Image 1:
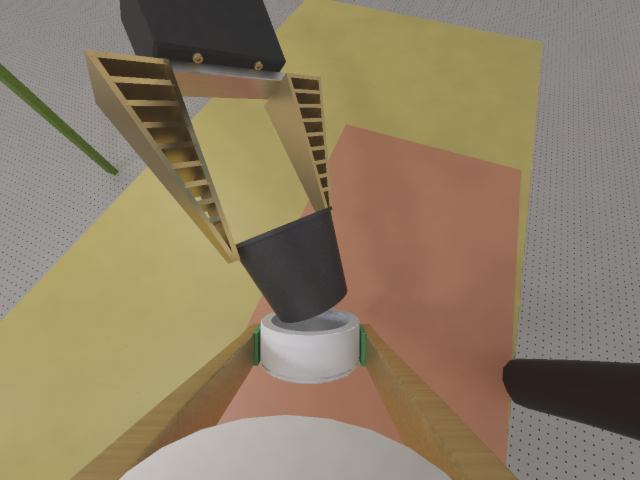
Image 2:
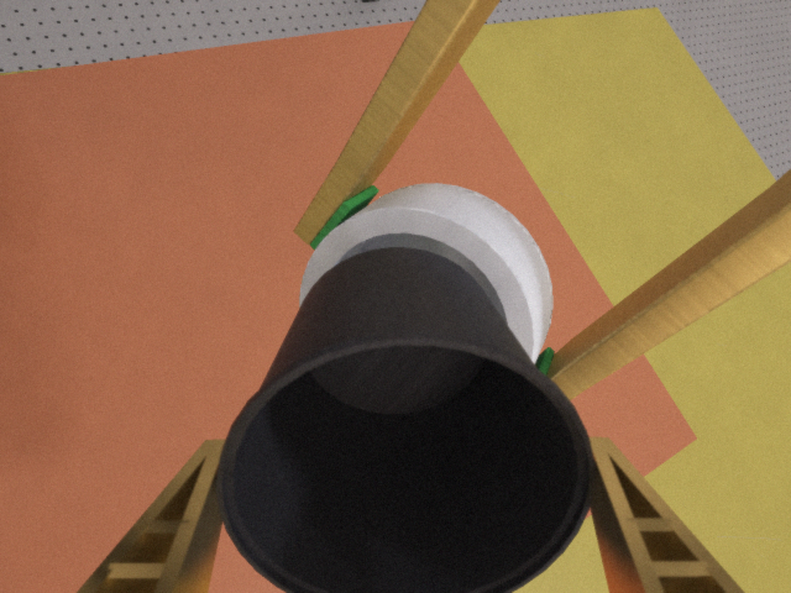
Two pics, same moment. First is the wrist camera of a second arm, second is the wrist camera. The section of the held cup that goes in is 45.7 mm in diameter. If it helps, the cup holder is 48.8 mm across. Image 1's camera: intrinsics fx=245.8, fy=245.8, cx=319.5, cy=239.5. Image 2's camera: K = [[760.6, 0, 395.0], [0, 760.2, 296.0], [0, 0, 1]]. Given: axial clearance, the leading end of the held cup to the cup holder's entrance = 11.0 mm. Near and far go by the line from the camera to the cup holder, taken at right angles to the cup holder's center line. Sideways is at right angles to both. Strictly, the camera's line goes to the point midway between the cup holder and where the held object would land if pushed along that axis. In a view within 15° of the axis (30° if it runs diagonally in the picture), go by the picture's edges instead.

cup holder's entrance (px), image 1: (310, 318)
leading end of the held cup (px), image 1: (313, 301)
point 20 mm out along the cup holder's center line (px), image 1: (310, 286)
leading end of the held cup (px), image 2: (395, 336)
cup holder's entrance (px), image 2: (410, 328)
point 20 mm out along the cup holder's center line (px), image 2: (380, 365)
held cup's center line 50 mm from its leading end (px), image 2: (406, 493)
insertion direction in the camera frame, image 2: [0.35, -0.36, 0.86]
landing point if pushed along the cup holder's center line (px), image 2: (411, 317)
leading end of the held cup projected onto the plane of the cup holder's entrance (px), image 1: (313, 319)

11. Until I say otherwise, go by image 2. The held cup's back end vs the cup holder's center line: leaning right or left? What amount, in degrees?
right, 23°

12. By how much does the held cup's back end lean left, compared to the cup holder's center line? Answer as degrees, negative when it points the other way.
-23

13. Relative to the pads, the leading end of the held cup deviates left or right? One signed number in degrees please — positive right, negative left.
-3

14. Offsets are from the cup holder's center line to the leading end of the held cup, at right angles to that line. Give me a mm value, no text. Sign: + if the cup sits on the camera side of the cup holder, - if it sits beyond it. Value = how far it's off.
2.6

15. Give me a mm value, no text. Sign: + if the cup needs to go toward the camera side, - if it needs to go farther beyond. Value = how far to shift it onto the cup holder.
-2.6
